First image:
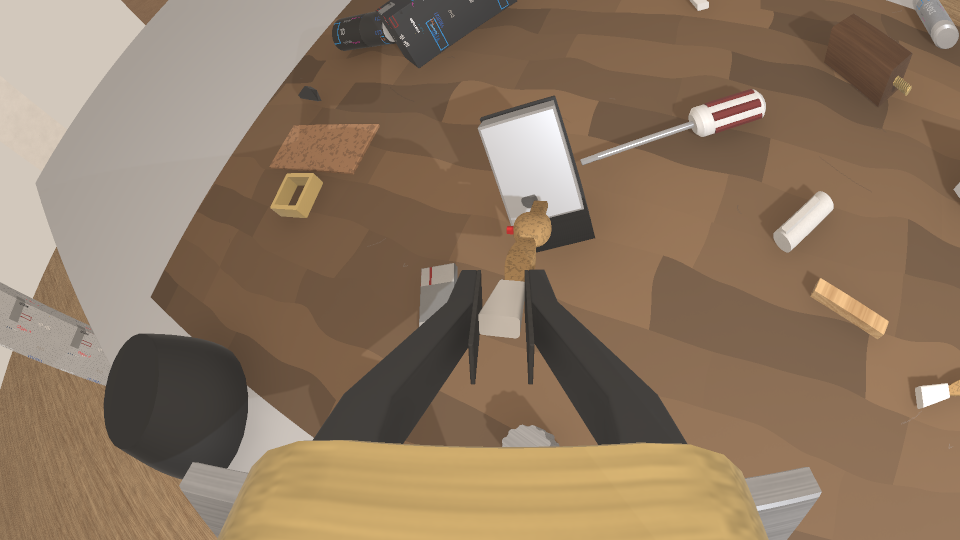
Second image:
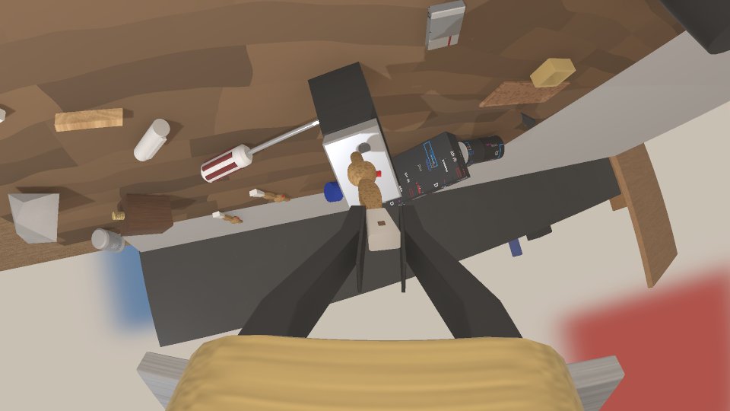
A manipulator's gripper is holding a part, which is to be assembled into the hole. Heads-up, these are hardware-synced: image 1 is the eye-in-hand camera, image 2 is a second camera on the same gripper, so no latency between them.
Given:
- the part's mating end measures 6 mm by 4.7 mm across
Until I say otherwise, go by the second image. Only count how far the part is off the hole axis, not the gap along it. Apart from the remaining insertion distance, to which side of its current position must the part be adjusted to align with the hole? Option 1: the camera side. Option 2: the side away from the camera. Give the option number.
1
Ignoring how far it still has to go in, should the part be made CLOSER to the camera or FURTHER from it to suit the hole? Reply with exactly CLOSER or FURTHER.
CLOSER
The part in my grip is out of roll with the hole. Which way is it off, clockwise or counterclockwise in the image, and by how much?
Clockwise, by 17°.
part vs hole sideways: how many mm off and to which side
4.6 mm, left
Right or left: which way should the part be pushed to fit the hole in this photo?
It should be pushed to the right.
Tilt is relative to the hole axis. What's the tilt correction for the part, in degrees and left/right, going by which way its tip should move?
6° right
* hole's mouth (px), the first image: (529, 200)
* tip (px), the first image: (540, 204)
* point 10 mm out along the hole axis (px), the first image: (528, 209)
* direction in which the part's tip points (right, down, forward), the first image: [0.24, -0.47, 0.85]
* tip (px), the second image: (356, 156)
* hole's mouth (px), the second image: (364, 148)
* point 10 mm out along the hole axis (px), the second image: (364, 154)
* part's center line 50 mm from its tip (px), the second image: (370, 197)
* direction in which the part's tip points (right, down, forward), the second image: [-0.13, -0.44, 0.89]
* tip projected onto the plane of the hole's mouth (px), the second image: (356, 151)
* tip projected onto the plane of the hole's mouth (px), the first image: (540, 197)
